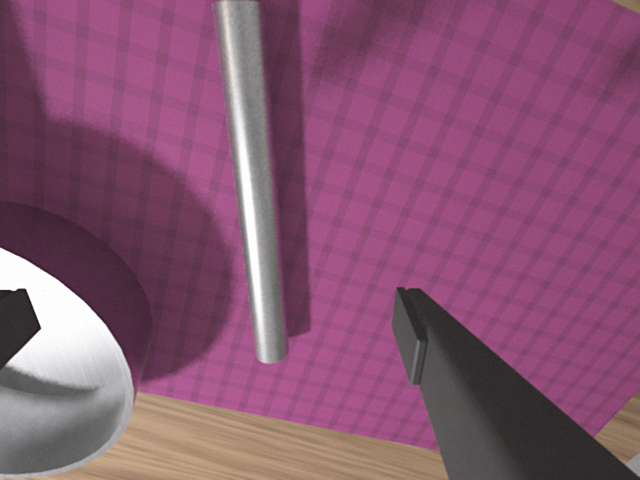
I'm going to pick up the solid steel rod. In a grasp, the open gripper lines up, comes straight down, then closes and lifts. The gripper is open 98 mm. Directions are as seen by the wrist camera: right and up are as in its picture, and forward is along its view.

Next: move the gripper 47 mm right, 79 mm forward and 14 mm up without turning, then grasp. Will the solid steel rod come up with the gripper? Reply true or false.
false

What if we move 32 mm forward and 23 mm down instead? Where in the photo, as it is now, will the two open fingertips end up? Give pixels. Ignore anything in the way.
[105, 354] and [375, 352]

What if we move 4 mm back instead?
[24, 310] and [395, 309]

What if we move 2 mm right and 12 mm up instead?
[44, 263] and [400, 264]

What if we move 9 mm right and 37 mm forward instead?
[138, 289] and [396, 288]

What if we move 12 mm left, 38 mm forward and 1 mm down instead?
[82, 292] and [341, 291]

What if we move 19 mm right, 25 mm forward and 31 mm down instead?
[149, 385] and [433, 382]

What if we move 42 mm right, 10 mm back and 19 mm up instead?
[177, 237] and [566, 239]
